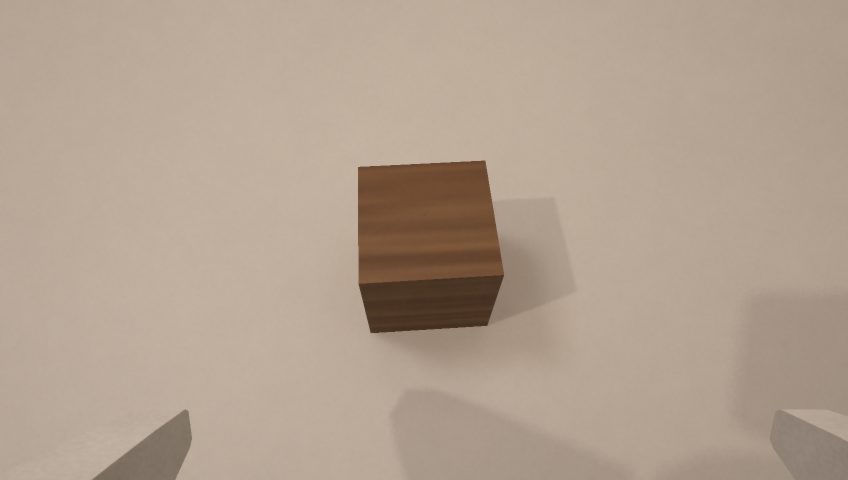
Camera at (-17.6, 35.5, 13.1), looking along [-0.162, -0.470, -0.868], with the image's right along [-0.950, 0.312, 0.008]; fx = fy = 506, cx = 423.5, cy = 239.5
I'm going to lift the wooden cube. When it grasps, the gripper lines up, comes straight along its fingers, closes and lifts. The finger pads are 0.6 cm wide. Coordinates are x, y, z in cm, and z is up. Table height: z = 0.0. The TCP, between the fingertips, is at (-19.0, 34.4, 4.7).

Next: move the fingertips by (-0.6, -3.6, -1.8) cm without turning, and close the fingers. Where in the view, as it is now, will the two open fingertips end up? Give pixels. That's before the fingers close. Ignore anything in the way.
(232, 270) and (642, 271)

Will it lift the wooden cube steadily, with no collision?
Yes.
